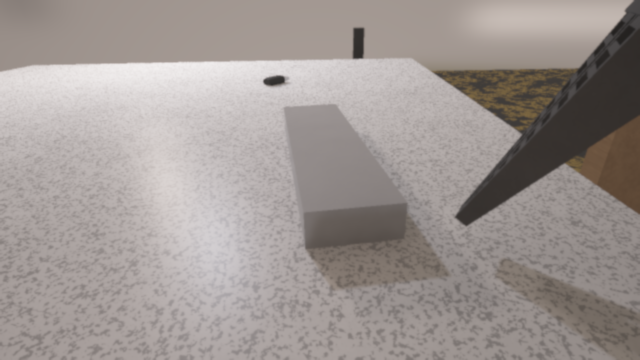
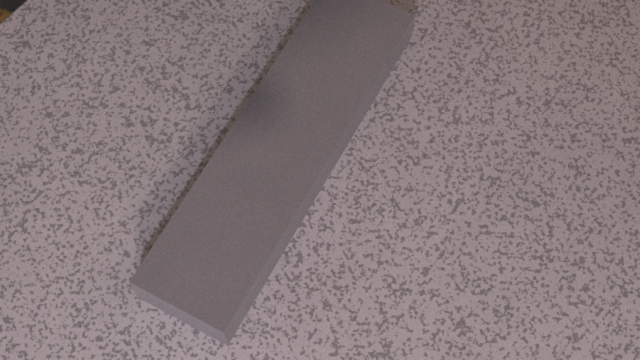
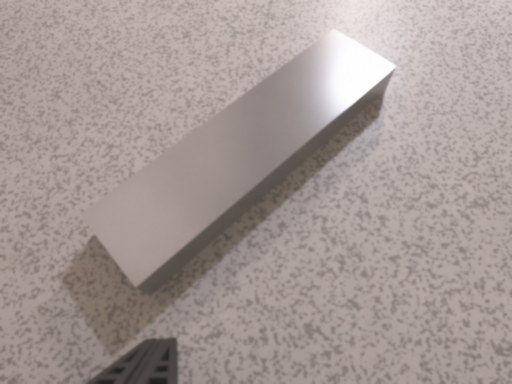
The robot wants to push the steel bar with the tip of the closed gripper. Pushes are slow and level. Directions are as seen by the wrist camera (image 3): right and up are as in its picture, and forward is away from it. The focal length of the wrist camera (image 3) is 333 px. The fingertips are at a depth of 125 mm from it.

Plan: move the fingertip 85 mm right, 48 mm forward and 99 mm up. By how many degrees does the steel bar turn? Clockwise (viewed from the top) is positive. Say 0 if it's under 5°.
0

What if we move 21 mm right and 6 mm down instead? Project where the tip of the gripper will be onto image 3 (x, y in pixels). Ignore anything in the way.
[218, 362]
